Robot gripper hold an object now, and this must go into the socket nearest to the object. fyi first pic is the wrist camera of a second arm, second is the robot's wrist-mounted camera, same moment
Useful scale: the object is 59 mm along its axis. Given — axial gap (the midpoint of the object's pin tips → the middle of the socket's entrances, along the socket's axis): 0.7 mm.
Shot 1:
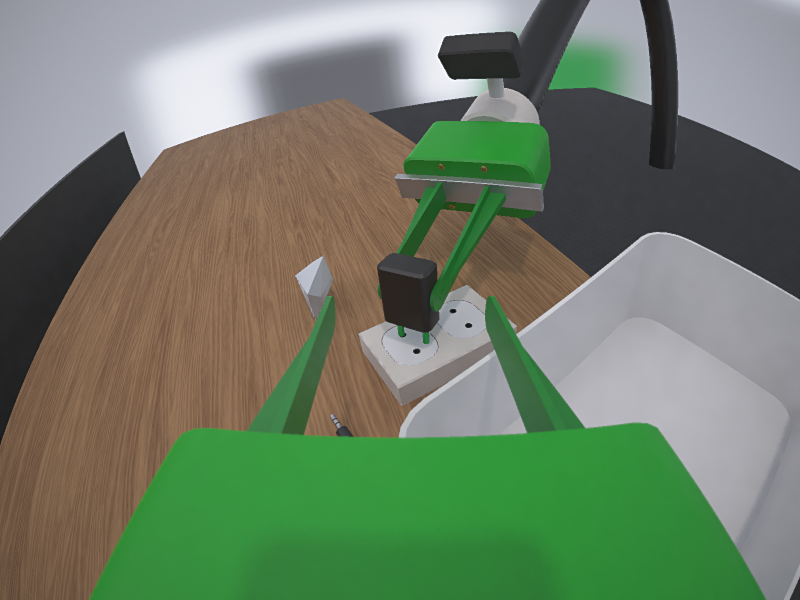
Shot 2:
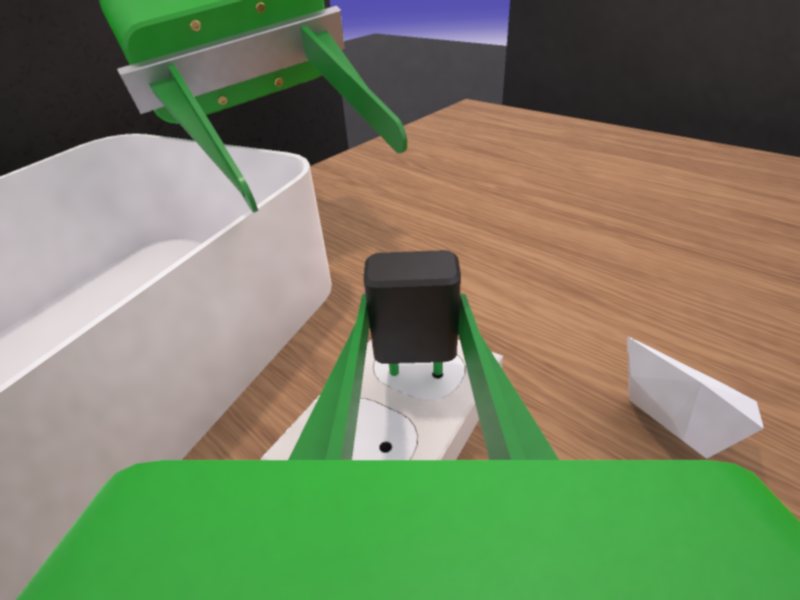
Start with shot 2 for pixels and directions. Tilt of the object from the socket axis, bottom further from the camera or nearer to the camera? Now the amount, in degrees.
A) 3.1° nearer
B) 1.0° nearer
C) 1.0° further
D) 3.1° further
D

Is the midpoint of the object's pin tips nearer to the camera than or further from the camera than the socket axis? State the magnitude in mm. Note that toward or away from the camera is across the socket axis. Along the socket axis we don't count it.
Nearer, 3.9 mm

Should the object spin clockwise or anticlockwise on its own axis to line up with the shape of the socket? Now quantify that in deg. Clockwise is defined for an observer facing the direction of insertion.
Clockwise, 31.4°

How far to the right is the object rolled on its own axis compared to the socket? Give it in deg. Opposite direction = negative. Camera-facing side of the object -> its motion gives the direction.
31.4

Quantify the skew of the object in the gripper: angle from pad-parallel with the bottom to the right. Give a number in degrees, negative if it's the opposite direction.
2.8

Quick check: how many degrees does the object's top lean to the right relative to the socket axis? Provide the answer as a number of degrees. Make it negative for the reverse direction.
0.4

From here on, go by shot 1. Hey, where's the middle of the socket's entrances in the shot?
(409,342)

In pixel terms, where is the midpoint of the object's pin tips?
(413,338)

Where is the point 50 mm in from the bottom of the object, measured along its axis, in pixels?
(407,275)

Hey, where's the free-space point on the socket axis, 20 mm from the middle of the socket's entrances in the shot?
(406,320)

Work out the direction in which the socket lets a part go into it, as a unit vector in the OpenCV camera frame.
[0.12, 0.77, 0.62]

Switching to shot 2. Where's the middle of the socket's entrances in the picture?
(418,366)

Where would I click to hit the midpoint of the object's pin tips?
(416,372)

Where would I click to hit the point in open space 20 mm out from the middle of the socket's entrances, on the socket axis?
(417,333)

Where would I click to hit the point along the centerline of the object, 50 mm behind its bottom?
(412,284)

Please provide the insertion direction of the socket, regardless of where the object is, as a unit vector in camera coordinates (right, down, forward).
[0.06, 0.78, 0.62]

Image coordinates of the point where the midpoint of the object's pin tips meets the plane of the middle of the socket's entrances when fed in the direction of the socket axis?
(416,373)

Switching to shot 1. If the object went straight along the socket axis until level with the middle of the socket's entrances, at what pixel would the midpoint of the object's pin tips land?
(413,339)
